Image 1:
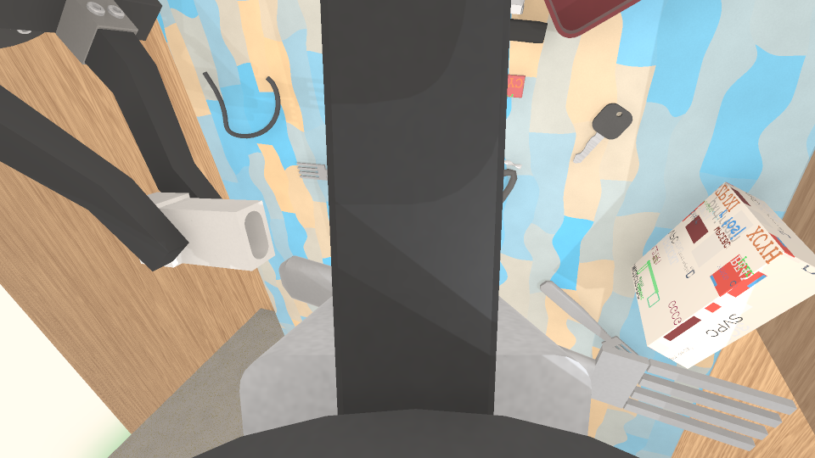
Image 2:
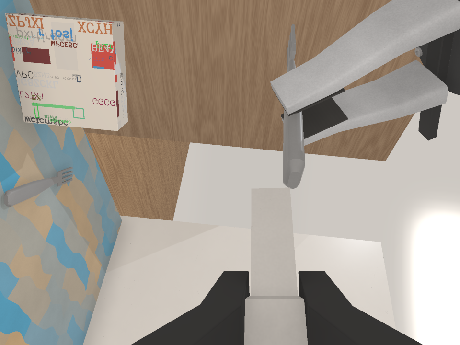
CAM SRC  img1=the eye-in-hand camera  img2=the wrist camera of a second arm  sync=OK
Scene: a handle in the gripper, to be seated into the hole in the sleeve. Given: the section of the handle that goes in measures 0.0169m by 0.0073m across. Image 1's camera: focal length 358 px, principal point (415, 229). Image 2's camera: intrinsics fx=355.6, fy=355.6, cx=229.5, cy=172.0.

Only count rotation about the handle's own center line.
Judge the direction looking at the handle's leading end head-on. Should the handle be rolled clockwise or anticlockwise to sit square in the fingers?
anticlockwise
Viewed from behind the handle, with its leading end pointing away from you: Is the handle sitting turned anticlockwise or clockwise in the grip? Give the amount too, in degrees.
22° anticlockwise
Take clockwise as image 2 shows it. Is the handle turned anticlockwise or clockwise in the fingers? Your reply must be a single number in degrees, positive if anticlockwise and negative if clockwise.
-22
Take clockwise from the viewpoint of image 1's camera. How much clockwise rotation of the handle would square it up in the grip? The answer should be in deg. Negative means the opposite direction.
22
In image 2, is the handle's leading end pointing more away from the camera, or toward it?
toward
